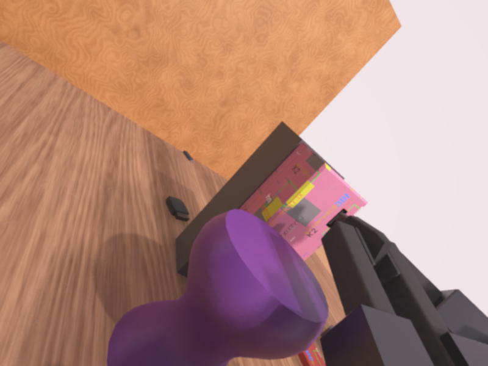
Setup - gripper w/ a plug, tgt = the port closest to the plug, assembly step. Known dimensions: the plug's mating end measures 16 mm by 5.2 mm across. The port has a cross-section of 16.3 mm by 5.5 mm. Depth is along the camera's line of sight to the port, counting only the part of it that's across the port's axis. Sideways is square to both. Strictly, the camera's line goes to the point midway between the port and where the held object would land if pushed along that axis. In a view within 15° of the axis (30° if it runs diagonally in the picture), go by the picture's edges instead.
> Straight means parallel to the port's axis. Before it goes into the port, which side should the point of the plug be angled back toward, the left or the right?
It should be angled back toward the right.
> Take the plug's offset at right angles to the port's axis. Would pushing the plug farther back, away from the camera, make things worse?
No
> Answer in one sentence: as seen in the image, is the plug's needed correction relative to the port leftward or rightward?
Its needed correction is rightward.
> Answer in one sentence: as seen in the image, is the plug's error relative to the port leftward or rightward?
Its error is leftward.
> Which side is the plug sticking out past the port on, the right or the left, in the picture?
left
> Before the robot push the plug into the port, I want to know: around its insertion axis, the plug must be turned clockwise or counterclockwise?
Clockwise
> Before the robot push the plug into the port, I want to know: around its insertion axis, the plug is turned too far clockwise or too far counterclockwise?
Too far counterclockwise
